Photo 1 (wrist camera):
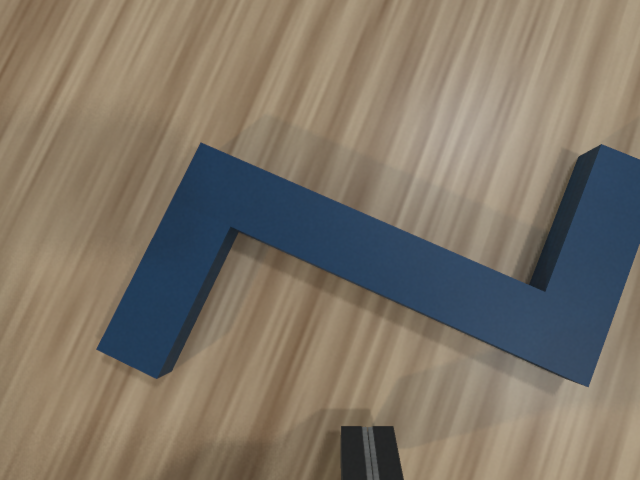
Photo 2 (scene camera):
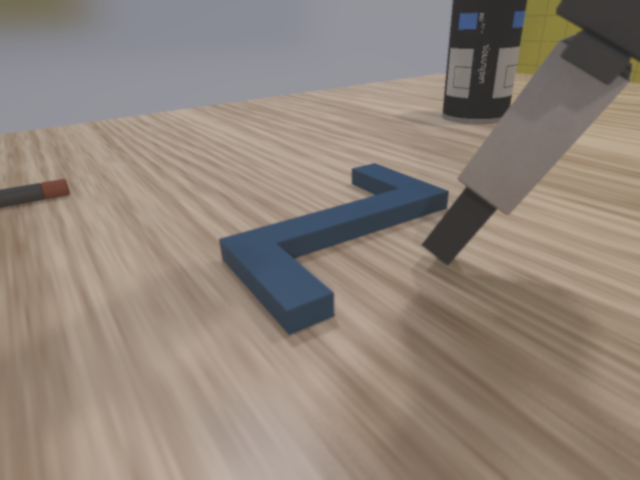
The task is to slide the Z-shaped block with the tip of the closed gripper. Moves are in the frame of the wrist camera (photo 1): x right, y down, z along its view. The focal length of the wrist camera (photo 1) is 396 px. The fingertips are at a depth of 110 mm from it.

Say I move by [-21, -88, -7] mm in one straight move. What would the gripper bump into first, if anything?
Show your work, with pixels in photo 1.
Path of the gripper's tip: [366, 445] to [286, 120]
Height above the table: 6 mm to 25 mm
Nothing is in the way.
Answer: Nothing
